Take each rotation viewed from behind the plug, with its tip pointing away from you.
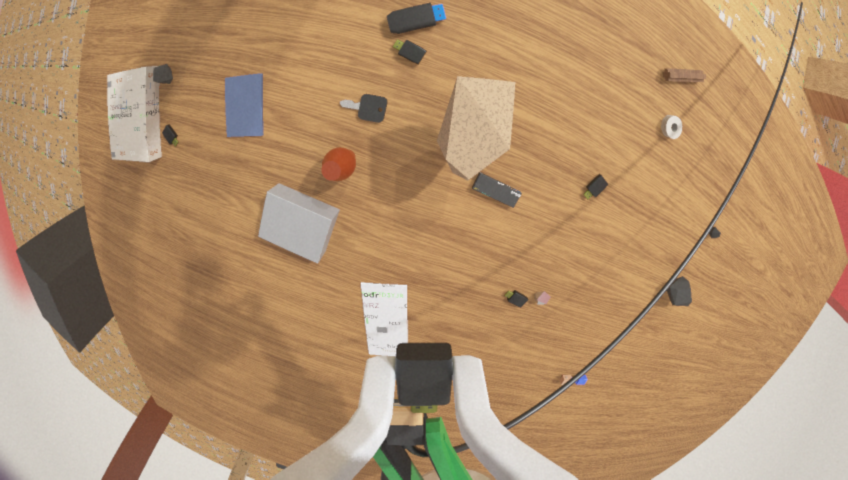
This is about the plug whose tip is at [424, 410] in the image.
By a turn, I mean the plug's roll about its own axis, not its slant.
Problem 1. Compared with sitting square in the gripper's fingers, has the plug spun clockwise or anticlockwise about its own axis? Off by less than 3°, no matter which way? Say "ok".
ok

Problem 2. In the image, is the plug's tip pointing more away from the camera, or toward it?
Away
